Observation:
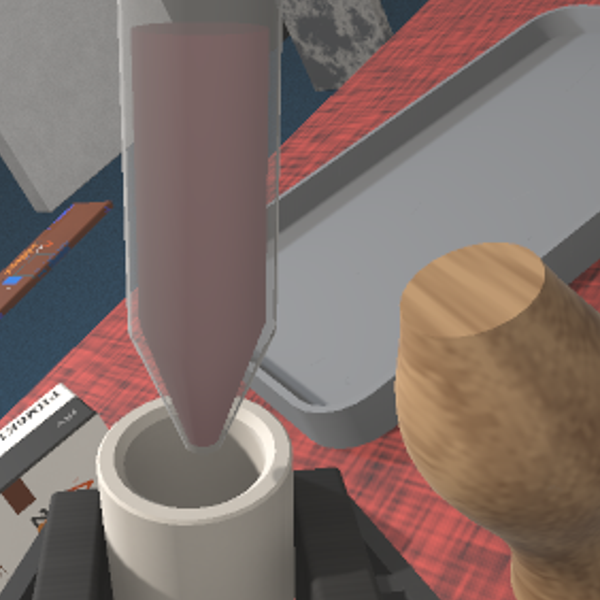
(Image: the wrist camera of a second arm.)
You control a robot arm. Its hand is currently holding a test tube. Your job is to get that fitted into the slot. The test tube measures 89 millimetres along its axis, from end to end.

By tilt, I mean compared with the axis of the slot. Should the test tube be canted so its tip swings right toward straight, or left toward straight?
Right

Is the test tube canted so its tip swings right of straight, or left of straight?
Left

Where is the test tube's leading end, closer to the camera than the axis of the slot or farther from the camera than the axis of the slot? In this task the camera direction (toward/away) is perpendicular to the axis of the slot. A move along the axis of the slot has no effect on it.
closer

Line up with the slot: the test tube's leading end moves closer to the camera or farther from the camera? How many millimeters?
farther, 4.6 mm

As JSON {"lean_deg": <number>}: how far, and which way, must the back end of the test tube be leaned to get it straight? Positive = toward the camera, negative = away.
{"lean_deg": 9}

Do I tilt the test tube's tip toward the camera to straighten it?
No.

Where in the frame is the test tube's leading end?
(203, 444)

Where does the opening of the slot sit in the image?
(194, 449)

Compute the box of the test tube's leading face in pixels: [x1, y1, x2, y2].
[185, 435, 221, 454]

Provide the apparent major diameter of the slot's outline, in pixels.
143 px

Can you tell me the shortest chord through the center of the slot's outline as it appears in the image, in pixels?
95 px

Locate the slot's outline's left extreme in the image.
(123, 455)

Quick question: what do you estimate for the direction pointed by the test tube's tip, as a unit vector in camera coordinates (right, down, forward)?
[0.00, 0.96, 0.28]

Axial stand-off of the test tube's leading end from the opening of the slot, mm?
4.6 mm

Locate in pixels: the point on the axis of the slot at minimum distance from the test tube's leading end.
(192, 421)

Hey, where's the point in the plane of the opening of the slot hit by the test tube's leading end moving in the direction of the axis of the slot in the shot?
(205, 474)
